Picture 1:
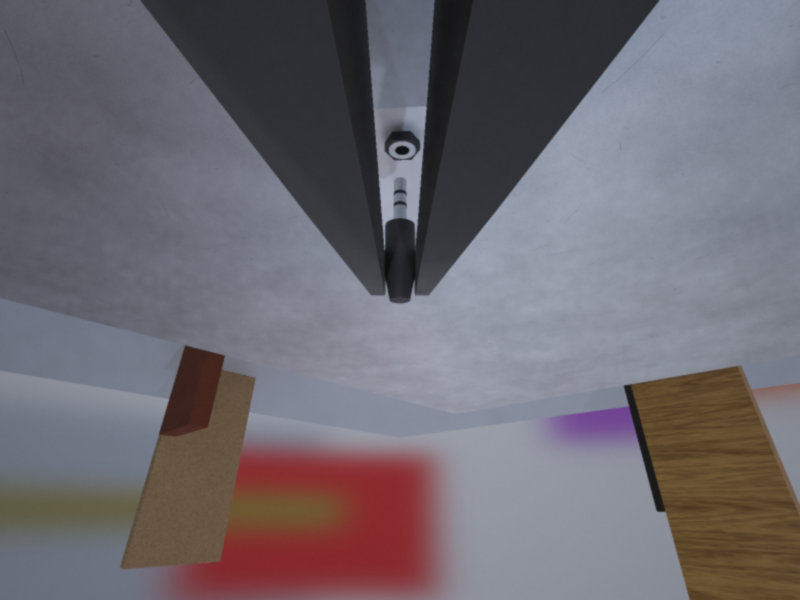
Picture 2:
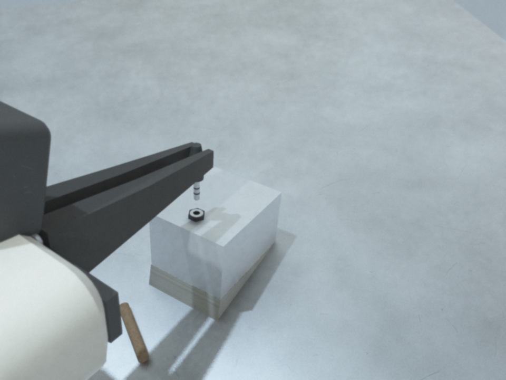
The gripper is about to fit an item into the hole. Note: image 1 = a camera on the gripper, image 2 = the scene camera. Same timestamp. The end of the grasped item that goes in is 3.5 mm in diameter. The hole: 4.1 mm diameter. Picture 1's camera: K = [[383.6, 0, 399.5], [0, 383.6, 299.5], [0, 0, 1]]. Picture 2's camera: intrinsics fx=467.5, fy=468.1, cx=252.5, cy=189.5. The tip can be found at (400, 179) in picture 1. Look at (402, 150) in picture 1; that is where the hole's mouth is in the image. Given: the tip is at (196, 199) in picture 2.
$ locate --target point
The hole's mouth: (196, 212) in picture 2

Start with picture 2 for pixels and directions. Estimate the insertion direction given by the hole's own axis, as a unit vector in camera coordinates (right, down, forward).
[-0.08, 0.84, 0.54]
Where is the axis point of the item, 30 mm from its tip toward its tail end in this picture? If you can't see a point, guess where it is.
(196, 152)
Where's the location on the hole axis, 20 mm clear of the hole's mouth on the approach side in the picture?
(196, 183)
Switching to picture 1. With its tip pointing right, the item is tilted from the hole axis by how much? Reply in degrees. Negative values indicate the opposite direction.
0
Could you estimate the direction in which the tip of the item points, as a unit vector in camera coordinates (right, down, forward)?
[0.00, -0.95, 0.30]
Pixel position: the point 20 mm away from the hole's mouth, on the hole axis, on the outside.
(402, 214)
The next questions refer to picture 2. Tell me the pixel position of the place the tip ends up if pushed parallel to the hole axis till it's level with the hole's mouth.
(196, 213)
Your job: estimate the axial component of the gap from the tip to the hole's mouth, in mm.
10 mm
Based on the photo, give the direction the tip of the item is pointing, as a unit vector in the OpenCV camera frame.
[-0.06, 0.83, 0.56]
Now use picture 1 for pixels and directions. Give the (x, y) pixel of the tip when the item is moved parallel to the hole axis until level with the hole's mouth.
(400, 148)
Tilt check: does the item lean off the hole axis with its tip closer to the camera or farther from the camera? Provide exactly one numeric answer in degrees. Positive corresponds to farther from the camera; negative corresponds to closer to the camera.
2
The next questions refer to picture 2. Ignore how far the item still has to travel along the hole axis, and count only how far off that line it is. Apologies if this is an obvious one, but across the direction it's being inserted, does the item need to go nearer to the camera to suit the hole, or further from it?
further
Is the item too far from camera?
No
